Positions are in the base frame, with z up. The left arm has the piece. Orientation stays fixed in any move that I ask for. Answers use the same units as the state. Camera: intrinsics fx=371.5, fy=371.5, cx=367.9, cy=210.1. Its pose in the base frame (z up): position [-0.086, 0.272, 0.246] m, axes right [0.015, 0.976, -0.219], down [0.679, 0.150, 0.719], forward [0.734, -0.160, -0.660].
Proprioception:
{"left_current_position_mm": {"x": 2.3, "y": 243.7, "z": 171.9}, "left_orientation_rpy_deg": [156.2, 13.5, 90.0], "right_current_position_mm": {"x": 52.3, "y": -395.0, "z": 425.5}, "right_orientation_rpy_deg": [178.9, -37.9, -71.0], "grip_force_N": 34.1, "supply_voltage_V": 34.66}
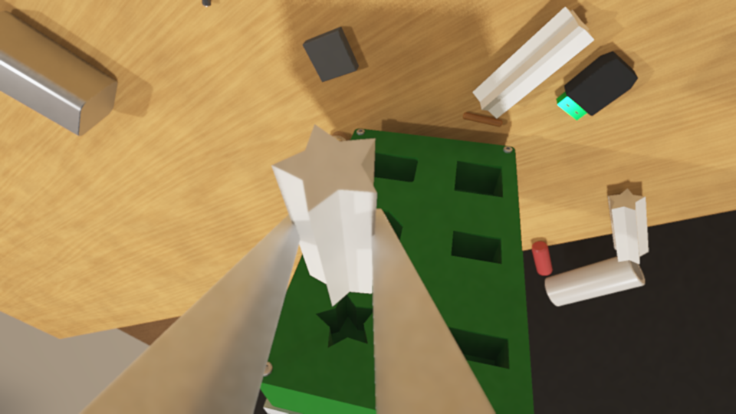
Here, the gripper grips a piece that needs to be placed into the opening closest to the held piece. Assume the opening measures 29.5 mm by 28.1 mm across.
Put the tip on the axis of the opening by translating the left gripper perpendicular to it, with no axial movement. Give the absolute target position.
{"x": 2.3, "y": 240.6, "z": 167.6}

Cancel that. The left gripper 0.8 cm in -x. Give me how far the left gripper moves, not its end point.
{"x": -8.0, "y": 0.0, "z": 0.0}

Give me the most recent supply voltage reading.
34.66 V
